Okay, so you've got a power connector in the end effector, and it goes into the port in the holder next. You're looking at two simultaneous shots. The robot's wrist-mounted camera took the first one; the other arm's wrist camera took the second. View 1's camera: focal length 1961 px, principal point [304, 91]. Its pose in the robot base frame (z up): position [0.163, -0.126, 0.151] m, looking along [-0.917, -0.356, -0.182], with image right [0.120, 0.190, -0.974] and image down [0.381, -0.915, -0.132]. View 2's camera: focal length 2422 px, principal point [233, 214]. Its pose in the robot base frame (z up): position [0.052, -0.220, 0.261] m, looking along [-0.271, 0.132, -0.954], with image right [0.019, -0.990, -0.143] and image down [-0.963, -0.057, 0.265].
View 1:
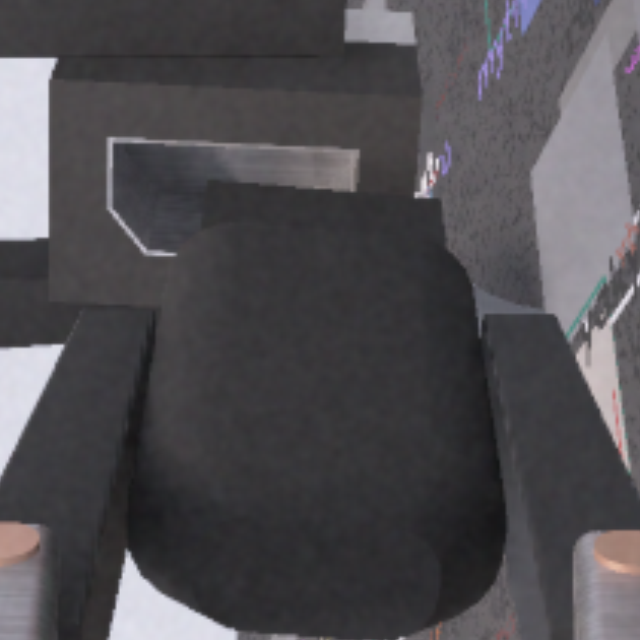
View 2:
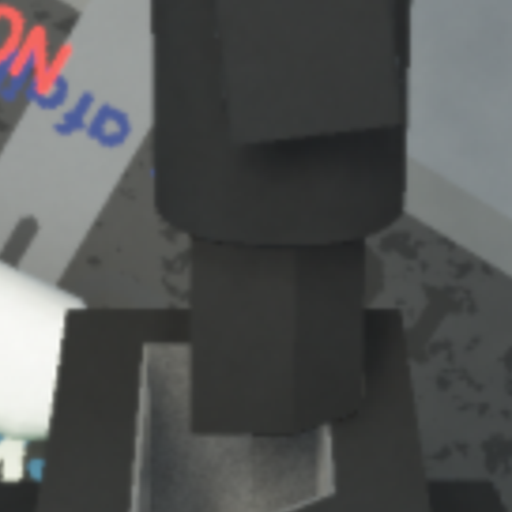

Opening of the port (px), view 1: [231, 201]
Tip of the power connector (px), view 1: [319, 238]
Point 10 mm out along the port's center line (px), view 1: [226, 248]
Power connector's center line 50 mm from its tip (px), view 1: [316, 547]
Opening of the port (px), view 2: [233, 428]
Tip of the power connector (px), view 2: [279, 357]
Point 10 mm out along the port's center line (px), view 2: [233, 279]
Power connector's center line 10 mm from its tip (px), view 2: [281, 214]
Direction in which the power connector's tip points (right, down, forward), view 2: [0.00, 0.92, 0.40]
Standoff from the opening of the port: 0.7 mm
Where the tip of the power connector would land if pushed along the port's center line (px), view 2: [279, 366]
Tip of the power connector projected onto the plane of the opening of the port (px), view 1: [319, 235]
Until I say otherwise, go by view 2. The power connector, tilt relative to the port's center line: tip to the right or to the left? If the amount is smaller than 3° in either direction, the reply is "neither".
neither
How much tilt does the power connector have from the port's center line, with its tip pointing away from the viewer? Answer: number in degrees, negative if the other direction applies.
0
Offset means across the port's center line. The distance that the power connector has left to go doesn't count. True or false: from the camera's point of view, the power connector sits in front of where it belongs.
False
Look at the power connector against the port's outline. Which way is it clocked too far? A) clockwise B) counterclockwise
A
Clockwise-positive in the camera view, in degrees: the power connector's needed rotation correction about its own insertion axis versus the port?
-2°
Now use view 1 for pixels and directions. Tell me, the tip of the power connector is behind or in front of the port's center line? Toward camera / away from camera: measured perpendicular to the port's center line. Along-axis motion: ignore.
Behind
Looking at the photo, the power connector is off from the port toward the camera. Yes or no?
No
